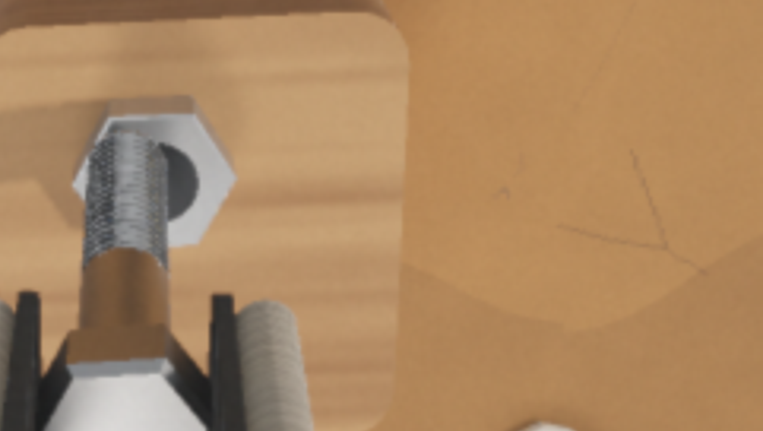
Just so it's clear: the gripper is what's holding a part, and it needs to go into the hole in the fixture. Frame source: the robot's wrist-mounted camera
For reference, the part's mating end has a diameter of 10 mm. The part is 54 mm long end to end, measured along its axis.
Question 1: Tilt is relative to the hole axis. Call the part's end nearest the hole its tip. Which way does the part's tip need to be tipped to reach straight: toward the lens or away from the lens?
Away from the lens, by 5°.

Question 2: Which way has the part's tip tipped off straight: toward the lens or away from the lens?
Toward the lens, by 5°.

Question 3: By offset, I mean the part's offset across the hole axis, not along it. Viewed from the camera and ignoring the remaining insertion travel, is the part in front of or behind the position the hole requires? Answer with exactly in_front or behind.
in_front

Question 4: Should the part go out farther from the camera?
Yes
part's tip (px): [126, 163]
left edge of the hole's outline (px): [109, 184]
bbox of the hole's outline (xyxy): [110, 142, 198, 224]
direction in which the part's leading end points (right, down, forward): [0.01, -0.56, 0.83]
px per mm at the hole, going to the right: 7.8
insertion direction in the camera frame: [0.00, -0.48, 0.88]
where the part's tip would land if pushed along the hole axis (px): [126, 155]
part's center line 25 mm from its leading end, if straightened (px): [125, 252]
